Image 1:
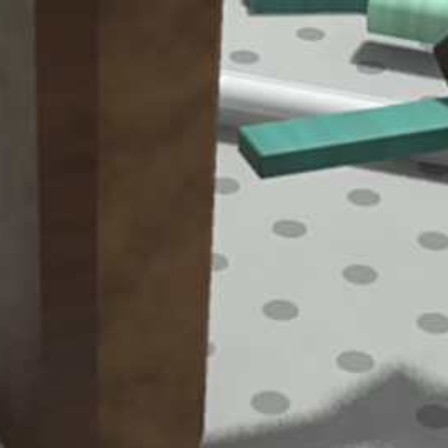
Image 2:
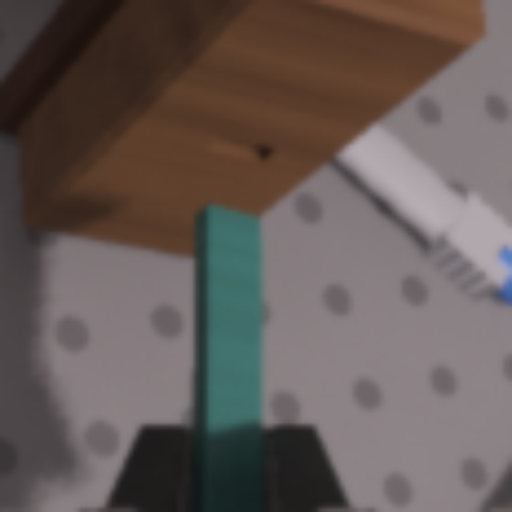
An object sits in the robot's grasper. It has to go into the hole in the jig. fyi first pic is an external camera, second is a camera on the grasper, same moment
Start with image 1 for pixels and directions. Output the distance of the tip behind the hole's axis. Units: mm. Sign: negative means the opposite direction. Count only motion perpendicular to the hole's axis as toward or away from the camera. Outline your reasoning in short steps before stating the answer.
Image 1: tip at (248,153), hole at (162,161)
Image 2: tip at (227,215), hole at (241,149)
Let g be the gap along the axis, d the offset away from image 1's camera, and s the offset downward in image 1
s ≈ 1.0 mm
In image 1 it looks 10.5 mm out along the axis: 0.94 g - 0.35 d = 10.5
In image 2 it looks 7.8 mm out along the axis: 0.88 g + 0.43 d + 0.21 s = 7.8
Solving: g = 10.1 mm, d = -3.0 mm
So: -3.0

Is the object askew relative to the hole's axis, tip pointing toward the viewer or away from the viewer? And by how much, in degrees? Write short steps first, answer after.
Tip at (248,153)
20 mm back along its center line: (395,131)
If it were straight, that would be at (391,126)
The difference has a component of 3.6 px toward the viewer
At about 3.66 px/mm, that's 3.6 / 3.66 = 1.0 mm
Its back end leans asin(1.0 / 20) = 3° that way, so its tip points away from the viewer
So: 3 degrees away

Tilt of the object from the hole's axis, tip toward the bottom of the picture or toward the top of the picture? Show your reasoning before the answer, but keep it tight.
Tip at (248,153)
20 mm back along its center line: (395,131)
If it were straight, that would be at (391,126)
The difference has a component of 5.0 px toward the bottom of the picture
At about 8.0 px/mm, that's 5.0 / 8.0 = 0.6 mm
Its back end leans asin(0.6 / 20) = 2° that way, so its tip points toward the top of the picture
So: Up

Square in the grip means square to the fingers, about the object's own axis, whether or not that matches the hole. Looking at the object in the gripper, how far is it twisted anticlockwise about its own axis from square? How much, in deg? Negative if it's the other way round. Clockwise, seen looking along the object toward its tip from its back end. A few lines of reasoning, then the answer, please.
Across its tip, its midline runs from (248,166) to (249,140)
Square in the fingers, that would run from (245,161) to (252,145)
So it's rolled about 31° clockwise
So: -31
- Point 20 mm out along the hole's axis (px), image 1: (308,134)
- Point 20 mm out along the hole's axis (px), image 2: (250,295)
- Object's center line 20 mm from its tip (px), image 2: (227,366)
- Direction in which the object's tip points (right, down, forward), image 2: [0.00, -0.95, 0.32]
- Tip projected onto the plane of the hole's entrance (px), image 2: (223,142)
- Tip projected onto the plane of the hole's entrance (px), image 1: (172,168)
